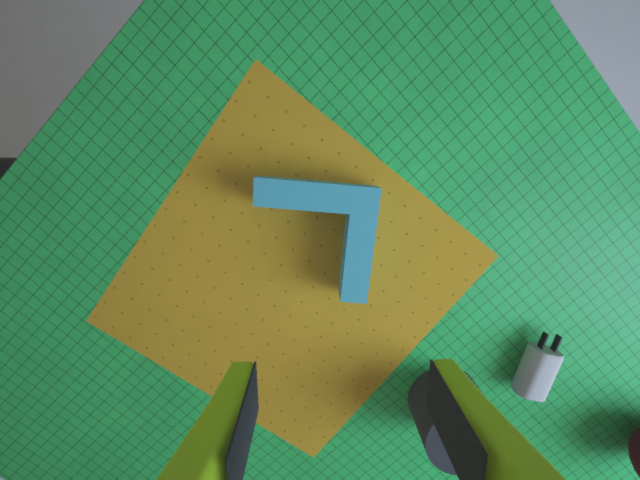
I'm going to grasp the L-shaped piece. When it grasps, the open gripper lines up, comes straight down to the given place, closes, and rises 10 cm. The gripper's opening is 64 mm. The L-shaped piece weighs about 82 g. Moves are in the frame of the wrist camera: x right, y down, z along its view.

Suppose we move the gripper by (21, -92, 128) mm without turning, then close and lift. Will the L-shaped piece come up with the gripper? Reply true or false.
false

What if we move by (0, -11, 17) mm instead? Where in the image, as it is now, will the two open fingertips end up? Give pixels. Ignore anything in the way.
(265, 341) and (414, 339)

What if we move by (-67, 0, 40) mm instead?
(138, 349) and (267, 347)

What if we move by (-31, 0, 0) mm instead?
(173, 385) and (344, 383)

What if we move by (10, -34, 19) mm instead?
(289, 286) and (435, 285)
